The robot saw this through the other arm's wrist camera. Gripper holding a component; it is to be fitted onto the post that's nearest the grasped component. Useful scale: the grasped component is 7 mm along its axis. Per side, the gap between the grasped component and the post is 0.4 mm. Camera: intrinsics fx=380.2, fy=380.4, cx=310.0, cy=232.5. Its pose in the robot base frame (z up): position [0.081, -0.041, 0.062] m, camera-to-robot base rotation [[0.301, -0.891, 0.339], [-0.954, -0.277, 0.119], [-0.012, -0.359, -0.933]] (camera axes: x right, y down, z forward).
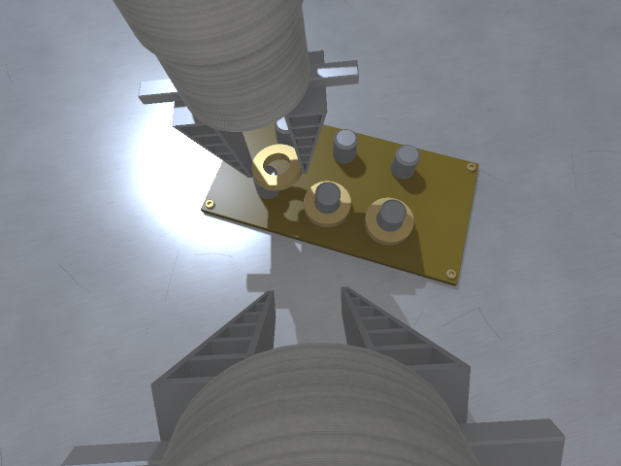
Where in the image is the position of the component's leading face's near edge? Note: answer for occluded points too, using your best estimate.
x=282, y=190
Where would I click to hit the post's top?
x=264, y=174
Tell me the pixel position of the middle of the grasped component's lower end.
x=278, y=170
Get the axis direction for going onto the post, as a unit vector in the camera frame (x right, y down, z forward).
[0.01, 0.36, 0.93]
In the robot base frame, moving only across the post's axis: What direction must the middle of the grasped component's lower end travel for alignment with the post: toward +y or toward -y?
+y
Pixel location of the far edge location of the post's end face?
x=263, y=166
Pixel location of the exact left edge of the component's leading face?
x=254, y=176
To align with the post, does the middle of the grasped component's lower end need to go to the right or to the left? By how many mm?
10 mm left
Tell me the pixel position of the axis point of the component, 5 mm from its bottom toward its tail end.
x=277, y=165
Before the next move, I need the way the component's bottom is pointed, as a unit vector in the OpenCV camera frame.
[0.12, 0.47, 0.88]
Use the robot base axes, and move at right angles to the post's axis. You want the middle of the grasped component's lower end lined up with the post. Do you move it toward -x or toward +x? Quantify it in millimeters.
3 mm -x
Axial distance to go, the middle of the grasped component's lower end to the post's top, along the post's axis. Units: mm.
5 mm
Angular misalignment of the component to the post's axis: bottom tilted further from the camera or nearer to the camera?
Nearer
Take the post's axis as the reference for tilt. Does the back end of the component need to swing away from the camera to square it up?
No
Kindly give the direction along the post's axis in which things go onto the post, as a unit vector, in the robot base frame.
[0.00, 0.00, -1.00]
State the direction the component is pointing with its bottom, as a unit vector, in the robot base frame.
[-0.08, -0.14, -0.99]
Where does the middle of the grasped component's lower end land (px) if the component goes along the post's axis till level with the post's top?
x=279, y=173
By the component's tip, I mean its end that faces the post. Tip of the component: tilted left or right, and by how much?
Right by 5°
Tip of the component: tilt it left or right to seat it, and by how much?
Left by 5°
